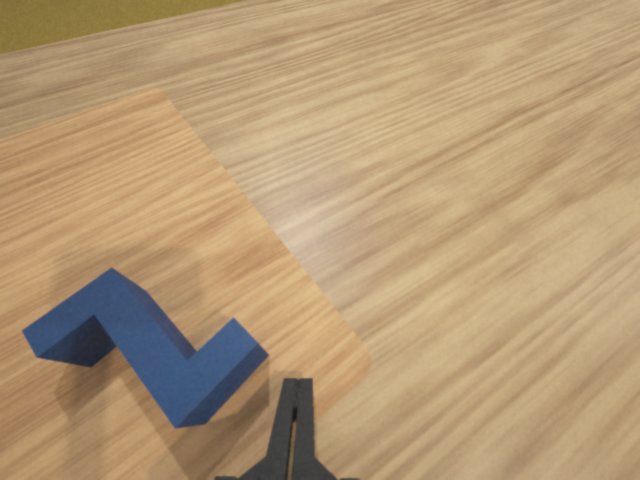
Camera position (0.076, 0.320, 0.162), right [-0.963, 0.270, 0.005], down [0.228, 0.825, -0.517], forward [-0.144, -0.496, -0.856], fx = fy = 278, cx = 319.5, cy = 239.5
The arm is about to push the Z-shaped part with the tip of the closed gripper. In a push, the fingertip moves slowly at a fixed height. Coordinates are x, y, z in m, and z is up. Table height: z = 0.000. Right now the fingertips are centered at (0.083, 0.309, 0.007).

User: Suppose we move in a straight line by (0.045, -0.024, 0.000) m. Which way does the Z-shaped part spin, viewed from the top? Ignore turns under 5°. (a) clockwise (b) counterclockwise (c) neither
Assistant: c

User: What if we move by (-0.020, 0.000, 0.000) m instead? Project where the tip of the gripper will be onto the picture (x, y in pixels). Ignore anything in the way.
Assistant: (336, 373)

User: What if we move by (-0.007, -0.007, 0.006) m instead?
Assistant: (307, 366)
